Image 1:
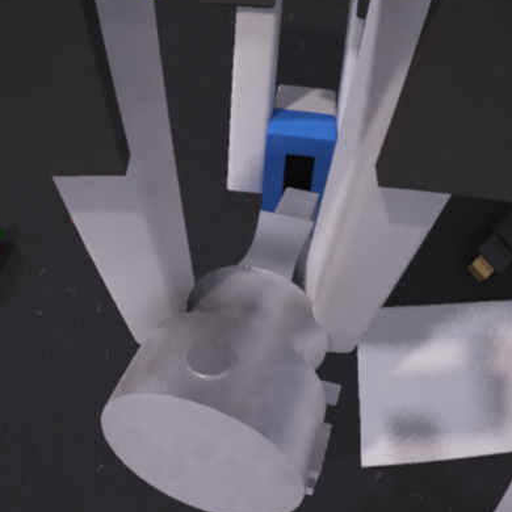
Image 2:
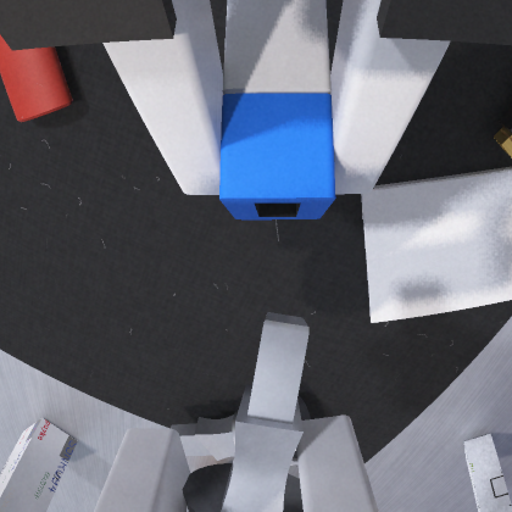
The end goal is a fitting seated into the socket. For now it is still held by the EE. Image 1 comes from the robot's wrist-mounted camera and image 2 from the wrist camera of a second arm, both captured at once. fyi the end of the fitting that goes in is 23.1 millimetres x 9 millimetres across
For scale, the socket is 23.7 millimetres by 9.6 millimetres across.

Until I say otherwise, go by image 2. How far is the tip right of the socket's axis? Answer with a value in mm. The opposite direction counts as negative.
1.7
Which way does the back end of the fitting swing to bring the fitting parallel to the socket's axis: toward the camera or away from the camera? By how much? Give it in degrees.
1.3 degrees away
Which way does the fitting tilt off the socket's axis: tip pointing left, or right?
right
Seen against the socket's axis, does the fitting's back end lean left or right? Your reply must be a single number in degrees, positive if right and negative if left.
-10.0
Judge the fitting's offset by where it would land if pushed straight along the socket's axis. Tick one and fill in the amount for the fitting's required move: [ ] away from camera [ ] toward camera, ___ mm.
Away from camera, 2.7 mm
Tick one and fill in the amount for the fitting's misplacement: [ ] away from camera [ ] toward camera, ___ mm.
Toward camera, 2.7 mm
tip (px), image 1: [299, 223]
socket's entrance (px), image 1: [297, 186]
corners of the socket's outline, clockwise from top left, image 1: [285, 153], [315, 156], [307, 216], [279, 213]
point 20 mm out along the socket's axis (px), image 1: [293, 220]
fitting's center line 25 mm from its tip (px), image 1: [277, 277]
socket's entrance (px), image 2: [277, 210]
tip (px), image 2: [286, 318]
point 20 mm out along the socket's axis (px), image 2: [278, 297]
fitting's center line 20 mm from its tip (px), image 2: [270, 403]
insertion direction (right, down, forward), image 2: [-0.01, -0.96, 0.27]
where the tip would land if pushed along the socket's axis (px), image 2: [285, 209]
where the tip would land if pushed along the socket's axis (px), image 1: [302, 179]
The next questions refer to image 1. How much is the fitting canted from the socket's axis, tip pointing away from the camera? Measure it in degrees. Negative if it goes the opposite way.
1.5
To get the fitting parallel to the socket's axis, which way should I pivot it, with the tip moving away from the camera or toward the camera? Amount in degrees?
1.5 degrees toward
